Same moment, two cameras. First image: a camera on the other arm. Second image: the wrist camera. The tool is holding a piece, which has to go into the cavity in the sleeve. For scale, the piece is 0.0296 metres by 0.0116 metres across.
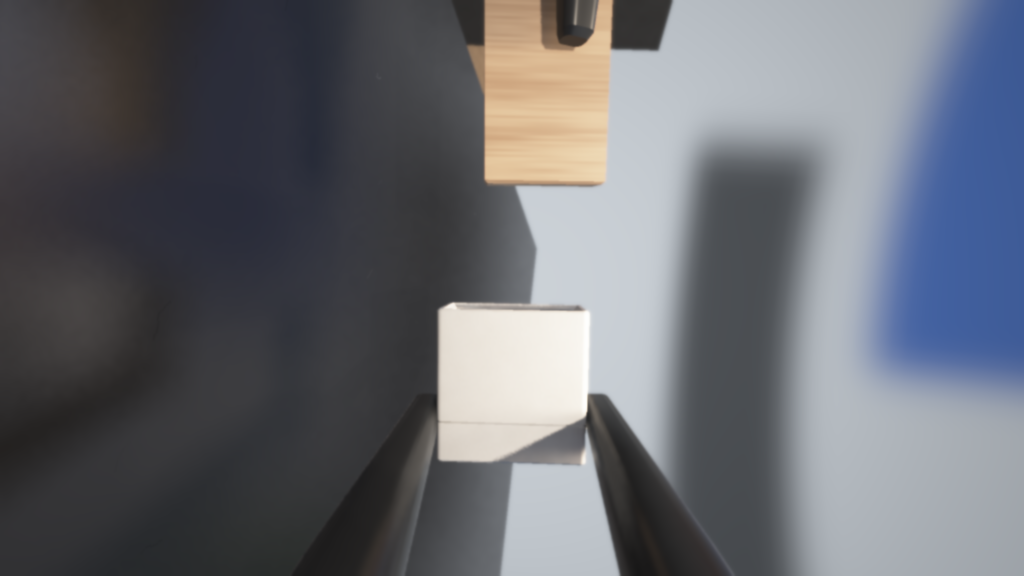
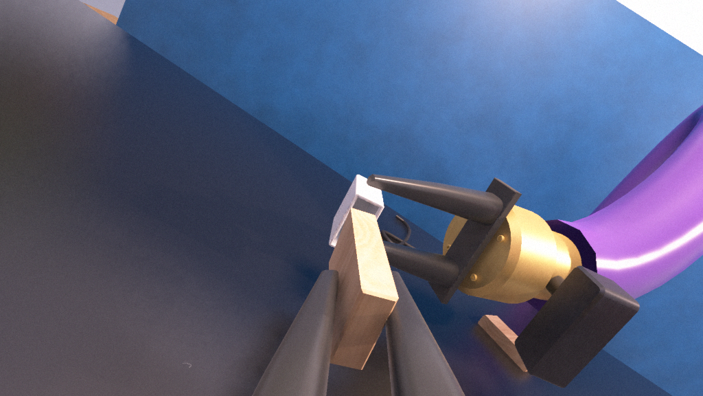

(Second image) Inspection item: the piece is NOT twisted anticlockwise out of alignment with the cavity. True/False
False

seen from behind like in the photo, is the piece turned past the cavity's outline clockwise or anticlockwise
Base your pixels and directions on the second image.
anticlockwise

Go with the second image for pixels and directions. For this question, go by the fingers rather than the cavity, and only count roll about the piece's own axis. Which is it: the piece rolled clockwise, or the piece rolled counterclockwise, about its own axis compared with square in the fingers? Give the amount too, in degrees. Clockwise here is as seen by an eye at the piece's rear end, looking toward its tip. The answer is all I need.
clockwise, 20 degrees

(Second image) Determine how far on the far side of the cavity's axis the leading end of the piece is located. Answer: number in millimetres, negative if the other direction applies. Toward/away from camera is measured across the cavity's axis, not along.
-8.1

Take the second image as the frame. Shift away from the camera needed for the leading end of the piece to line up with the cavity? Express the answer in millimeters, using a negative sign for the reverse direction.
8.1

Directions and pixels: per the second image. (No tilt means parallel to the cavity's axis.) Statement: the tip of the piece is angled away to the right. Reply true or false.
false

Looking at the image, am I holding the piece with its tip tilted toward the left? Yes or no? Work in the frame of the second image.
Yes

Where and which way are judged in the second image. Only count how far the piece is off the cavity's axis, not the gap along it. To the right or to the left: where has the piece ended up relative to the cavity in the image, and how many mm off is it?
To the left, 1.9 mm

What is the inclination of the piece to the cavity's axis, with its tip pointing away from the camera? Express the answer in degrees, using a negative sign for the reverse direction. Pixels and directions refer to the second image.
-2

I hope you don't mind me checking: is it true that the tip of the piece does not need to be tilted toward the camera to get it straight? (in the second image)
Yes
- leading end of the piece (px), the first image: (542, 185)
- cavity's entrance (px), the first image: (513, 306)
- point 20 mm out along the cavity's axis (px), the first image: (515, 226)
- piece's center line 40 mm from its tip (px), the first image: (545, 17)
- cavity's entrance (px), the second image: (355, 226)
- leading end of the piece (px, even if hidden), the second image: (351, 238)
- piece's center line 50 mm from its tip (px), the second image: (360, 317)
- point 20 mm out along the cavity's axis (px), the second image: (354, 243)
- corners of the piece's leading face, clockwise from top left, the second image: (351, 208), (372, 215), (350, 266), (330, 260)
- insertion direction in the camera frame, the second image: [0.03, -0.34, 0.94]
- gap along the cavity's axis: 31.0 mm
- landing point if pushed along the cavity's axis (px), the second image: (353, 212)
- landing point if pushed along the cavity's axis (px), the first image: (540, 305)
